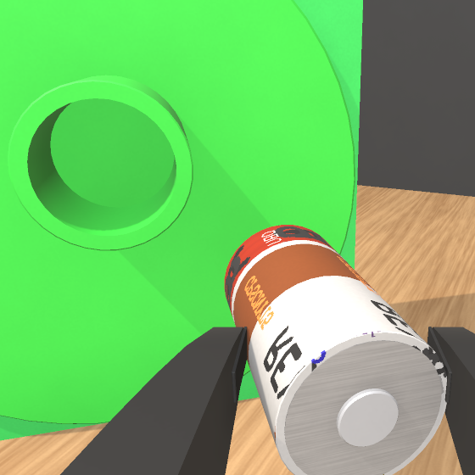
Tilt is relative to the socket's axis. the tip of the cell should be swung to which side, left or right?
right
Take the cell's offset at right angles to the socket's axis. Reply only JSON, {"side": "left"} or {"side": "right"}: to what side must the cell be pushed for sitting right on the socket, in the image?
{"side": "left"}
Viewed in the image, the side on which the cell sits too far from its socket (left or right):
Right
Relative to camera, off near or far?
Far
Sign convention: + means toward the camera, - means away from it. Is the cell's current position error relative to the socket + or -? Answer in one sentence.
The error is -.
